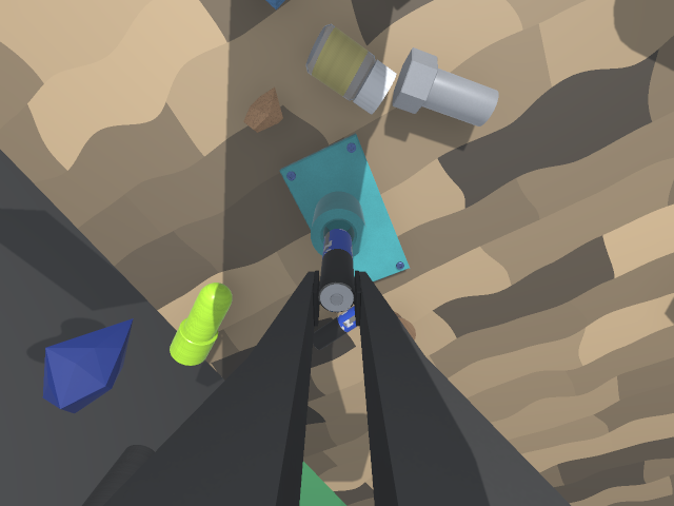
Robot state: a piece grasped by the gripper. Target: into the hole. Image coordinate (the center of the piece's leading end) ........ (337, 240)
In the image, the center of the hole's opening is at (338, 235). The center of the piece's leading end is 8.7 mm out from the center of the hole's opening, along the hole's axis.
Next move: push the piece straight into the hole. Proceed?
Yes. It's lined up and straight, so push it straight in.
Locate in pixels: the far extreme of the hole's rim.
(338, 249)
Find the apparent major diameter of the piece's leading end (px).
27 px
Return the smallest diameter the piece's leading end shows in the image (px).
24 px
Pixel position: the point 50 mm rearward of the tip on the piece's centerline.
(336, 298)
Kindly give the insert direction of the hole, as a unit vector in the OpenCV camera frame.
[0.00, -0.44, 0.90]
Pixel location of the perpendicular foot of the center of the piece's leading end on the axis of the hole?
(338, 242)
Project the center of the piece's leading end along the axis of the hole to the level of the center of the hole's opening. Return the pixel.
(337, 234)
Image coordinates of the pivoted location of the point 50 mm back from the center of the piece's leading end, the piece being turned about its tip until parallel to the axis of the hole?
(337, 294)
